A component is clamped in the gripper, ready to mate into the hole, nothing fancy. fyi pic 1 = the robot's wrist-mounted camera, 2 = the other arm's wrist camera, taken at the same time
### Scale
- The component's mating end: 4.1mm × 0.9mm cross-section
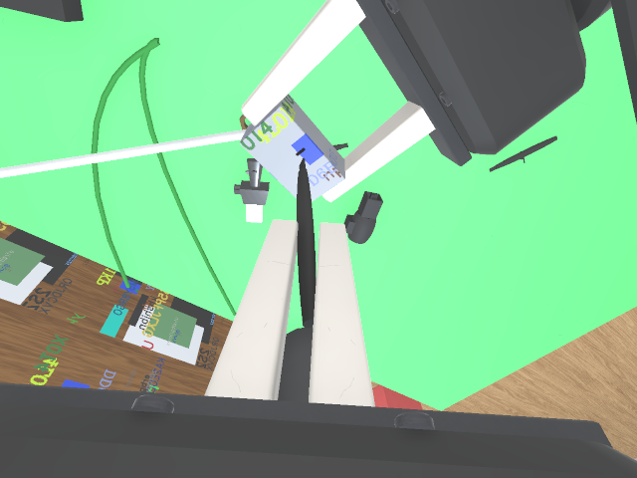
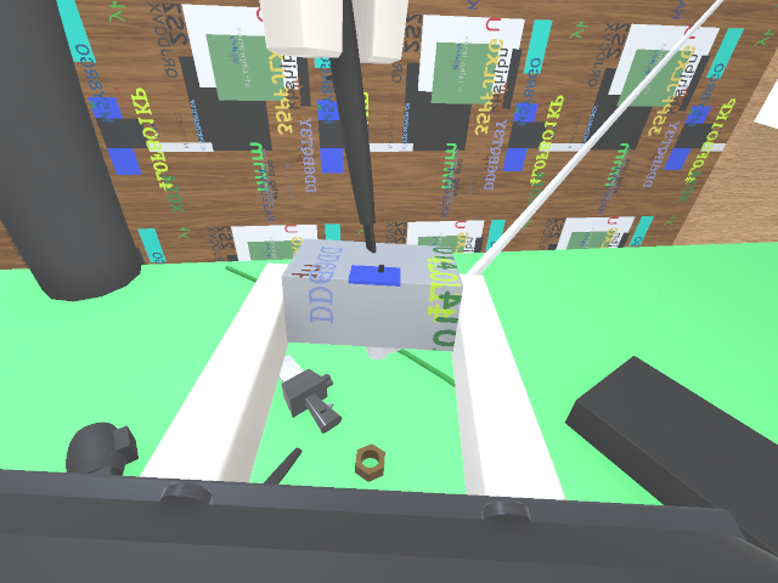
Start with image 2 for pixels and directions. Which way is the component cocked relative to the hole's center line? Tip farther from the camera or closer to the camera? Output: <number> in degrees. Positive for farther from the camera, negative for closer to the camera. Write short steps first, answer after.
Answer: If it were straight, the component would be seen about 68° from end-on
It's seen about 69° from end-on
Its tail end leans 69 - 68 = 1° farther from the camera, so its tip points closer to the camera
Answer: -1
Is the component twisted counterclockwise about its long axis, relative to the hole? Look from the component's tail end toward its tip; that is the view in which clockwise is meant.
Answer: Yes
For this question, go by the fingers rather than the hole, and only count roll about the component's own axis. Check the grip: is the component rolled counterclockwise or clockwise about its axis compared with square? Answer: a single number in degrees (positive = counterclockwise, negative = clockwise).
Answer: -22
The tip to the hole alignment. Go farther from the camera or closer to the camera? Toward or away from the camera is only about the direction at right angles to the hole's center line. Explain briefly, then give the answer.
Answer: Image 2: tip at [371, 250], hole at [381, 268]
Image 1: tip at [302, 162], hole at [300, 151]
Let g be the gap along the axis, d the offset away from image 2's camera, and s the offset to the right in image 2
s ≈ -2.2 mm
In image 2 it looks 3.7 mm out along the axis: 0.91 g + 0.41 d + 0.01 s = 3.7
In image 1 it looks 1.2 mm across the axis (right is positive): -0.59 d - 0.81 s = 1.2
Solving: g = 3.6 mm, d = 1.0 mm
Answer: Closer
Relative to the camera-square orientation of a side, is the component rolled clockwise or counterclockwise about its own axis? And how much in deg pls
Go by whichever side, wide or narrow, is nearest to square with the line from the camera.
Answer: Can't tell exactly from this view: probably between 11° counterclockwise and 41° counterclockwise. I'd look again from closer, or from another side.
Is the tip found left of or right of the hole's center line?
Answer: Left
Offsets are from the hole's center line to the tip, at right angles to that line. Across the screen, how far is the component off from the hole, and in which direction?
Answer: 2.2 mm to the left
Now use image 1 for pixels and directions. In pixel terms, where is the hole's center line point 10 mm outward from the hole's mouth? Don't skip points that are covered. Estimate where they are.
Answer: [298, 165]
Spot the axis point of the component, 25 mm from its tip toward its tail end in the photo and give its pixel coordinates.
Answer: [304, 210]
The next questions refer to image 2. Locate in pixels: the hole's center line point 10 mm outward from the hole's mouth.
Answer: [383, 222]
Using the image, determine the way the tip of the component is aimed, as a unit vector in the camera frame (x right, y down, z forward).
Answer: [0.11, 0.88, 0.45]
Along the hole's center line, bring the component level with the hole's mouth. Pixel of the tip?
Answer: [370, 266]
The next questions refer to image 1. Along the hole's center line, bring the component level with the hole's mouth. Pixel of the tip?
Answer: [302, 157]
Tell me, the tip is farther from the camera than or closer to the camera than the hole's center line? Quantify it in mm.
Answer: 2.1 mm farther
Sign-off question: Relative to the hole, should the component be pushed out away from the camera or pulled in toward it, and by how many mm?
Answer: In toward the camera, 2.1 mm
